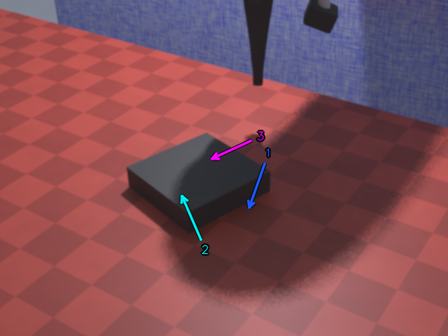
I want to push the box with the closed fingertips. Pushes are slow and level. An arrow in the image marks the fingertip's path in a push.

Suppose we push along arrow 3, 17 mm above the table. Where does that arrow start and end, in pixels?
From (250, 140) to (212, 158)

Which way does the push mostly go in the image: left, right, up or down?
left

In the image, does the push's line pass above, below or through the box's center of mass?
Above it

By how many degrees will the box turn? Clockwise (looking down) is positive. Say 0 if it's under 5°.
-9
